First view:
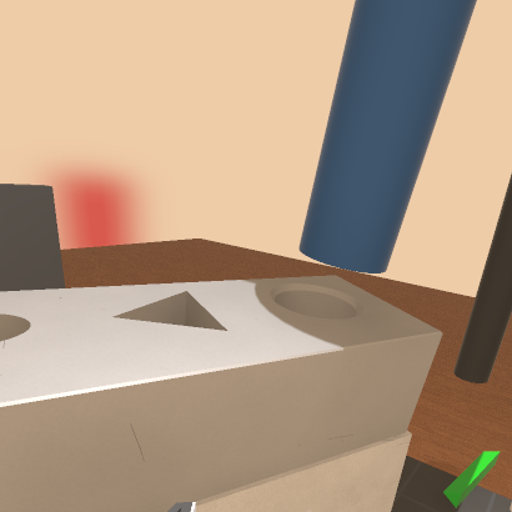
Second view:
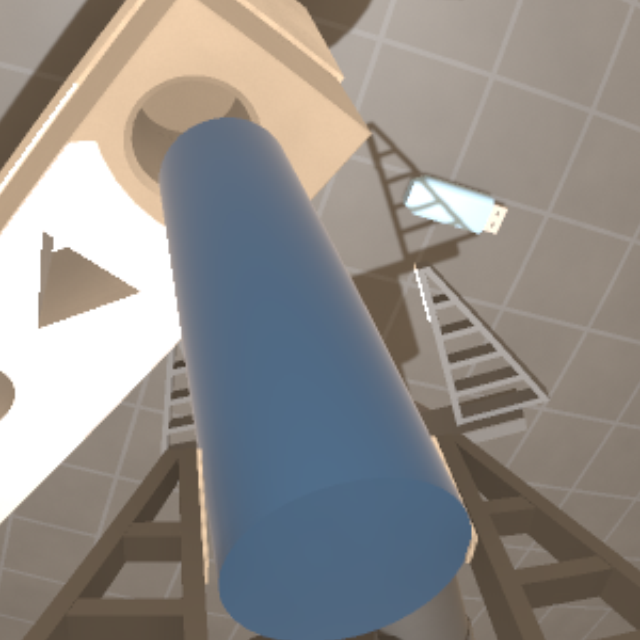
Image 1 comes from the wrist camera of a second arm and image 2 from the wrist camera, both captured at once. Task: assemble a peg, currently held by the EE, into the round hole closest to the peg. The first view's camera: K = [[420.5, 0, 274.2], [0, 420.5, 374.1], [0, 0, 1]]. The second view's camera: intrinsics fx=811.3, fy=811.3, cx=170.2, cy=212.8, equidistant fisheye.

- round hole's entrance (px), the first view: (316, 299)
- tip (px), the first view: (342, 258)
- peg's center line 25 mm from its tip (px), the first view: (364, 177)
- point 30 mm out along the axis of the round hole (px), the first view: (333, 213)
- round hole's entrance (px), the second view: (193, 141)
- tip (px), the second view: (224, 179)
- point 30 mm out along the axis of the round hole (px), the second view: (199, 197)
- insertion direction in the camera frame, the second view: [-0.02, -0.47, 0.88]
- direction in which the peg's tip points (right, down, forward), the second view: [-0.07, -0.44, 0.90]
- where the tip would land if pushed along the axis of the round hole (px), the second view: (219, 149)
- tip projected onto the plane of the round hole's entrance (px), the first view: (331, 306)
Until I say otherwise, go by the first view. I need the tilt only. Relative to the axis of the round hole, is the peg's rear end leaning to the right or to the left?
right
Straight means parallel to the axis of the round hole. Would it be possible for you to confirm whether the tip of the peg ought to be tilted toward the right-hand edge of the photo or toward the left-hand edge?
It ought to be tilted toward the right-hand edge.
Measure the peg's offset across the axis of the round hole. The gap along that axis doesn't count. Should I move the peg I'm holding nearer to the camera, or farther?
I should move it farther.
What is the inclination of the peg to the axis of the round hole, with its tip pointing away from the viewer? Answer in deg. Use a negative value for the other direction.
-2
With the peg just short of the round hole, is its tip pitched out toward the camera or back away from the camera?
Out toward the camera
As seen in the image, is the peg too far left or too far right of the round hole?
Too far right
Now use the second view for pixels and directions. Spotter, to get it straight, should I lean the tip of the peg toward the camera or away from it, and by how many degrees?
Toward the camera, 2°
